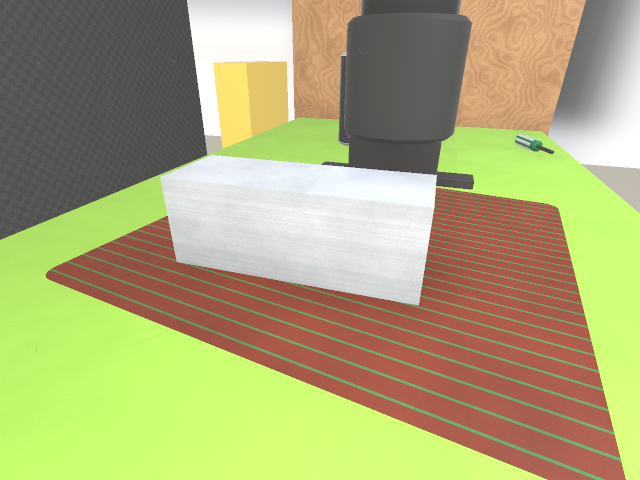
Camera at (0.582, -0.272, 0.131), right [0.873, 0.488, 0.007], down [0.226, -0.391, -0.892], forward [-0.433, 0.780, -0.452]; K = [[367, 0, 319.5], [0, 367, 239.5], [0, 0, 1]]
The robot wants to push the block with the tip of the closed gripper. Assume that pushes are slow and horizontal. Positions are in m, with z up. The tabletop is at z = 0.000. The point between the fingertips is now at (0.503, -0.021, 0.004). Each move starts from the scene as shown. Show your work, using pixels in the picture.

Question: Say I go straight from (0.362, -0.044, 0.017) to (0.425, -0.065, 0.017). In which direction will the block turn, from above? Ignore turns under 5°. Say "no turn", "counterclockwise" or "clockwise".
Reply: Center of mass: (301, 220)
Path: (227, 198) to (271, 221)
Looking along the push, its line passes 0.001 m left of the center of mass.
The fingertip meets that side 59° from head-on, so it slides along it, and the force ends up right of the center of mass.
That turns it counterclockwise.
Answer: counterclockwise

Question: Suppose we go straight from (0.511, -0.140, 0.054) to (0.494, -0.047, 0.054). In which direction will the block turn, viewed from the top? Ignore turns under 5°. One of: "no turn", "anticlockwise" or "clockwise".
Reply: Center of mass: (301, 220)
Path: (322, 242) to (367, 183)
Looking along the push, its line passes 0.038 m right of the center of mass.
Pushing on the right turns it counterclockwise.
Answer: anticlockwise

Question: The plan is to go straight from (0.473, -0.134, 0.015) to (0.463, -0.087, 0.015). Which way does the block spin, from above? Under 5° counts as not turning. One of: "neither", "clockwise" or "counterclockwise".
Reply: Center of mass: (301, 220)
Path: (269, 283) to (298, 246)
Looking along the push, its line passes 0.001 m right of the center of mass.
That leaves almost no lever to turn it.
Answer: neither

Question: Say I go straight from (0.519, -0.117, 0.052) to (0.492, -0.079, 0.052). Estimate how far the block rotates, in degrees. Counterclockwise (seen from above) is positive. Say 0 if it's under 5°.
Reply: Center of mass: (301, 220)
Path: (358, 231) to (343, 199)
Looking along the push, its line passes 0.025 m right of the center of mass.
Pushing on the right turns it counterclockwise.
Answer: 17
